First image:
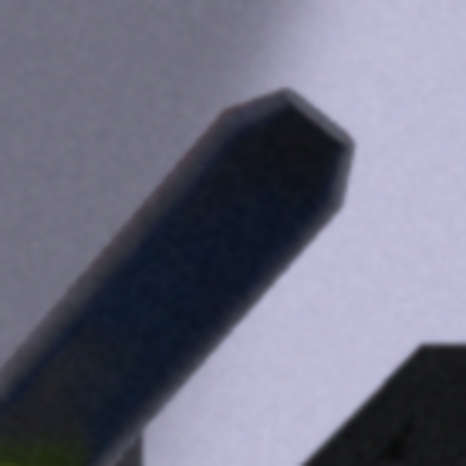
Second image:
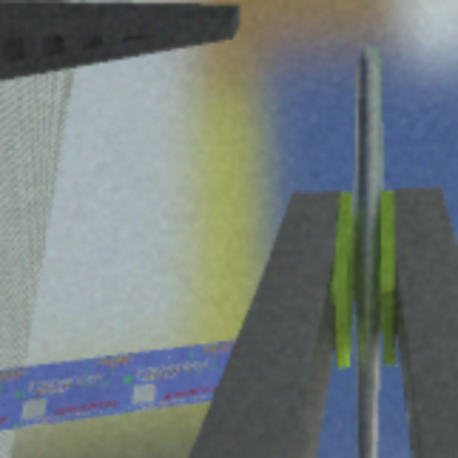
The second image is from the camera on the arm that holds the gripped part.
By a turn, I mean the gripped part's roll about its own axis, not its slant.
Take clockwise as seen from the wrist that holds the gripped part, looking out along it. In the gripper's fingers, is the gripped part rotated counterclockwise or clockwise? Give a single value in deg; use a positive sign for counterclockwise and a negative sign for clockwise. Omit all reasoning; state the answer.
-8
